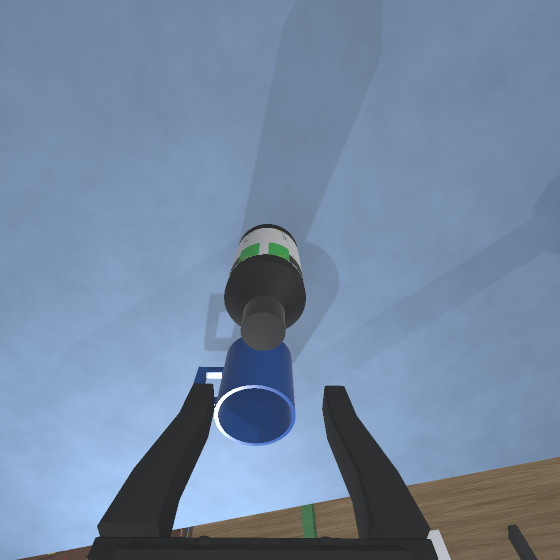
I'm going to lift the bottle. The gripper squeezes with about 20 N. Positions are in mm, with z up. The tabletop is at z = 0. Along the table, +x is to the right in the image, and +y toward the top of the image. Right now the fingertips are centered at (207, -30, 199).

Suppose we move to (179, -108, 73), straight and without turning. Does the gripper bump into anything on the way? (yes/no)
no
